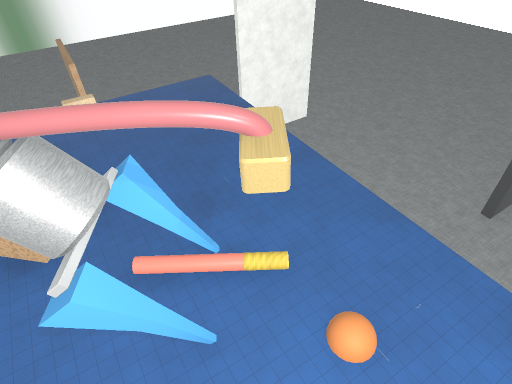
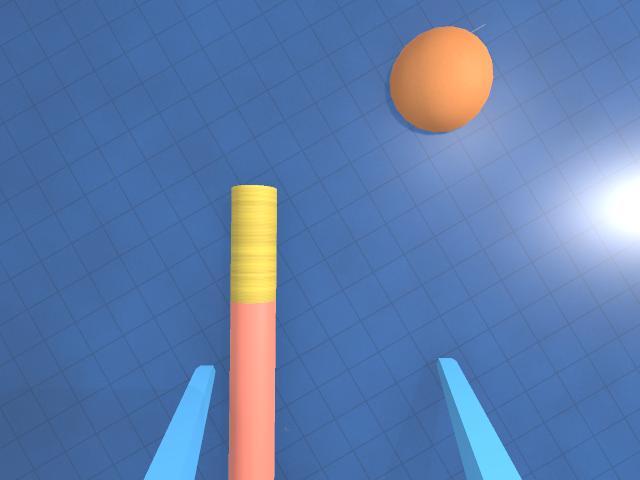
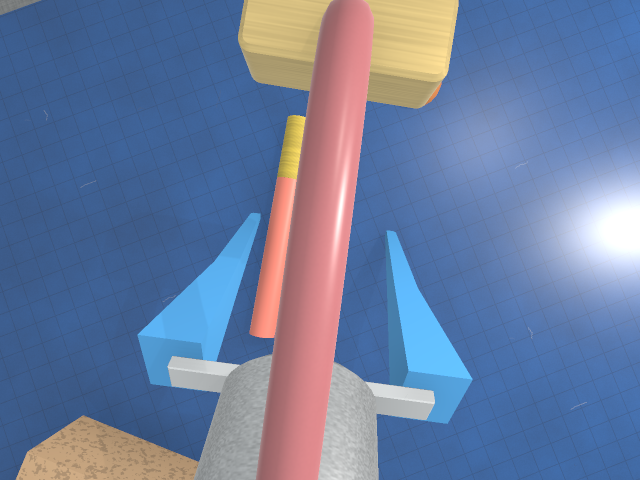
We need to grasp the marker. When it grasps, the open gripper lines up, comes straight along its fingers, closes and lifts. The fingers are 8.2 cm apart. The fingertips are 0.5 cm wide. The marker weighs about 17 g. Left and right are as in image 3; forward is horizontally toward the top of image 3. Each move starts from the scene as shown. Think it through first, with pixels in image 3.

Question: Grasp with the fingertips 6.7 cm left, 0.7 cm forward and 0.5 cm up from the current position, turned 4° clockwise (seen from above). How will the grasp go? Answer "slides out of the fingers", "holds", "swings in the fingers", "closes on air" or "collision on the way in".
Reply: Open fingertips: (155, 200) and (280, 225)
Their height above the table: 1.0 cm
Way in: a finger hits the marker at (278, 235).
Answer: collision on the way in

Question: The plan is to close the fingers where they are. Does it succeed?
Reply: Open fingertips: (260, 216) and (385, 232)
Their height above the table: 0.5 cm
Way in: clear.
The fingers overlap it by 1.6 cm from their tips.
Width at the pads: 1.5 cm
Once gripped, the pads press on it head-on.
Weight: about 17 g
Center of mass: (281, 225)
The pads can hold that.
Answer: Yes.

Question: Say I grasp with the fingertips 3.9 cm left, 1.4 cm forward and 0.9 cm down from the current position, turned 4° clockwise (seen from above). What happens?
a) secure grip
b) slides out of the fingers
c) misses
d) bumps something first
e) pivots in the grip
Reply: Open fingertips: (204, 192) and (323, 216)
Their height above the table: -0.4 cm
Way in: a finger hits the table at (329, 224).
Answer: d

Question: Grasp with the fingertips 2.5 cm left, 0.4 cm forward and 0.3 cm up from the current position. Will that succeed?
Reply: Open fingertips: (221, 209) and (348, 225)
Their height above the table: 0.8 cm
Way in: clear.
The fingers overlap it by 1.3 cm from their tips.
Width at the pads: 1.5 cm
Once gripped, the pads press on it head-on.
Weight: about 17 g
Center of mass: (281, 225)
The pads can hold that.
Answer: Yes.
